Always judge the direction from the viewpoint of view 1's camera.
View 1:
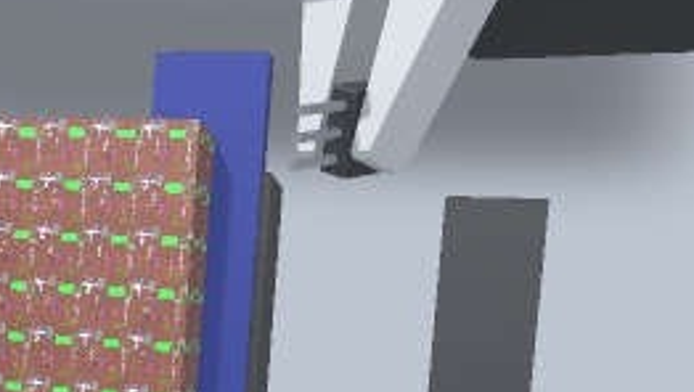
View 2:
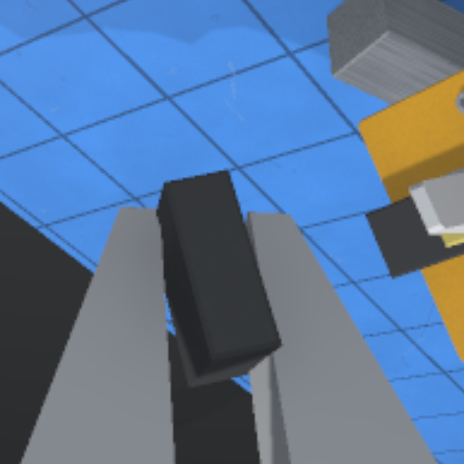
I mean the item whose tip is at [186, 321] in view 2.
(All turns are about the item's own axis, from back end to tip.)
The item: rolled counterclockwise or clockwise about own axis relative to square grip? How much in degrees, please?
Clockwise, 14°
